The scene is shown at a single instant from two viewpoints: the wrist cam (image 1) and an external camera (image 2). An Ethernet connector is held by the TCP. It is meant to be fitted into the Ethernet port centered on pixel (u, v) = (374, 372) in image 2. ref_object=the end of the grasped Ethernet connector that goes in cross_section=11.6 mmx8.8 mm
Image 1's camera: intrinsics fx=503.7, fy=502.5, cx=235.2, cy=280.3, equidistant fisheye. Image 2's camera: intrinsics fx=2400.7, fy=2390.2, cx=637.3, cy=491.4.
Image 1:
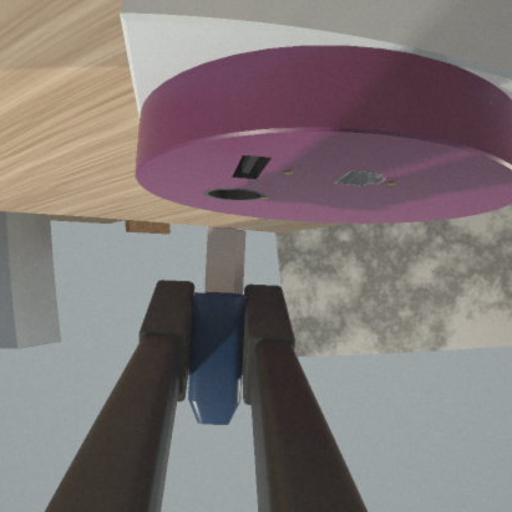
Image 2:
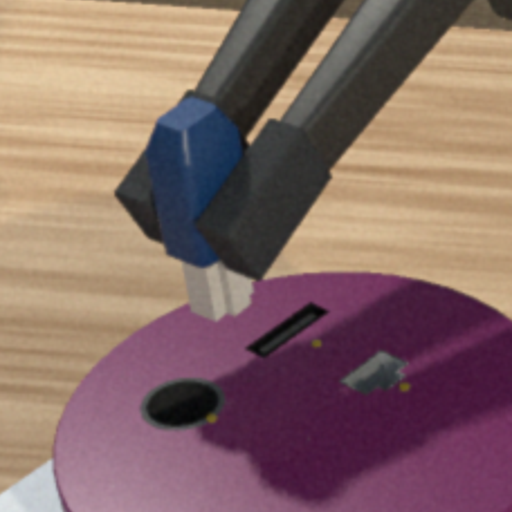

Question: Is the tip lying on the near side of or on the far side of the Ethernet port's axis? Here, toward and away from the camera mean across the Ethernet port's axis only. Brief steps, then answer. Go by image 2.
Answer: Image 2: tip at (222, 302), Ethernet port at (374, 372)
Image 1: tip at (222, 230), Ethernet port at (357, 178)
Let g be the gap along the axis, d the offset away from image 2's camera, and s the offset to the right in image 2
s ≈ -27.9 mm
In image 2 it looks 18.4 mm out along the axis: 0.79 g + 0.61 d + 0.02 s = 18.4
In image 1 it looks 12.5 mm out along the axis: 0.97 g - 0.21 d - 0.12 s = 12.5
Solving: g = 12.6 mm, d = 14.7 mm
Answer: Far side

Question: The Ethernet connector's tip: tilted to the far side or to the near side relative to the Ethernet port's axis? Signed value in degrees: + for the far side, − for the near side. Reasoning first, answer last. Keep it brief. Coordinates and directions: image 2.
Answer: Tip at (222, 302)
30 mm back along its center line: (199, 180)
If it were straight, that would be at (199, 180)
The difference has a component of 0.0 px to the far side
At about 2.79 px/mm, that's 0.0 / 2.79 = 0.0 mm
Its tail end leans asin(0.0 / 30) = 0° that way
Answer: 0

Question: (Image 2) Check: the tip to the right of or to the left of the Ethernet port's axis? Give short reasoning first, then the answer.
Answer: Tip at (222, 302), Ethernet port at (374, 372)
Gap along the axis ≈ 12.6 mm
Pushed straight in, it lands at (232, 351)
Its miss has a component of 136.6 px left
Scale that way ≈ 4.89 px/mm
Offset = 136.6 / 4.89 = 27.9 mm
Answer: Left

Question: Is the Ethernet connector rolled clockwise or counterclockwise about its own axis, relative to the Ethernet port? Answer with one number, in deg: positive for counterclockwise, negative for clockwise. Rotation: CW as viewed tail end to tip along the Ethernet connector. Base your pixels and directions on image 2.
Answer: 5
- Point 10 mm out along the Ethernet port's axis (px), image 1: (357, 221)
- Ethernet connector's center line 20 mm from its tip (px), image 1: (218, 314)
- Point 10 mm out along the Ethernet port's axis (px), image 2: (368, 333)
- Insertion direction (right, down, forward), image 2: [0.04, 0.75, 0.66]
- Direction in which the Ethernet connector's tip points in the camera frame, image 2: [0.04, 0.75, 0.66]
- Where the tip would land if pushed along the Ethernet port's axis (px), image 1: (225, 178)

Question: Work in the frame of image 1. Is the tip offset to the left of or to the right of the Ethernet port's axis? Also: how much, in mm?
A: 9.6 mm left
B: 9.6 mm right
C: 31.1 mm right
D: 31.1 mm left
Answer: D

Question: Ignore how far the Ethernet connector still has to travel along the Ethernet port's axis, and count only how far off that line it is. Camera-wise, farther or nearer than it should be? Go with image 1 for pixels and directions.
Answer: Farther

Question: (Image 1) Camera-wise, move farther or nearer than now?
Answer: Nearer
